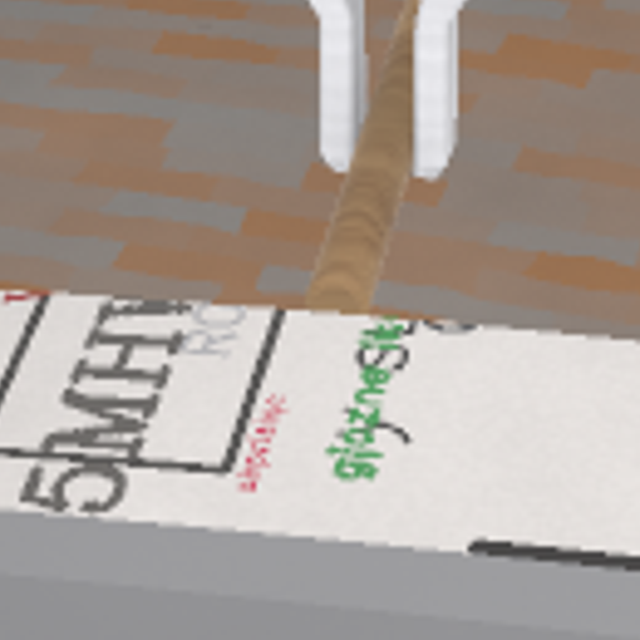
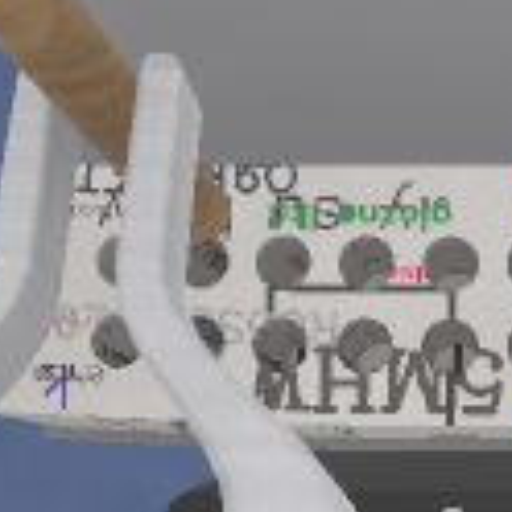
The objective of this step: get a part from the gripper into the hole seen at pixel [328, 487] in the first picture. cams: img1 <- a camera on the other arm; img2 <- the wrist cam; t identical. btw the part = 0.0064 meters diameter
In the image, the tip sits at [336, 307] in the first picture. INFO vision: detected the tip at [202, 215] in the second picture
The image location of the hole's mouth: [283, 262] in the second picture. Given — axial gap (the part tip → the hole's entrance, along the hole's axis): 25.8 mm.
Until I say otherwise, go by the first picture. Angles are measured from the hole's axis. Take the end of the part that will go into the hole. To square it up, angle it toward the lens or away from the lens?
Away from the lens
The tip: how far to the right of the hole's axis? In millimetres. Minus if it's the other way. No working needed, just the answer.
-4.1
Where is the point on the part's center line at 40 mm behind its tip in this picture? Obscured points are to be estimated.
[400, 103]
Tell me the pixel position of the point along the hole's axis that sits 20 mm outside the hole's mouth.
[368, 348]
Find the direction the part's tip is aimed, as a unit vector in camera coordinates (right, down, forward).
[-0.14, 0.74, -0.66]
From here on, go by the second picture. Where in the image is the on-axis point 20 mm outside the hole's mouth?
[252, 227]
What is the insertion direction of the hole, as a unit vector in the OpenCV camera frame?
[0.00, 0.29, 0.96]
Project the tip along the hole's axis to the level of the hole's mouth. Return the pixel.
[249, 262]
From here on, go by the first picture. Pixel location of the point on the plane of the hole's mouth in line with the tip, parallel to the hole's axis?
[281, 483]
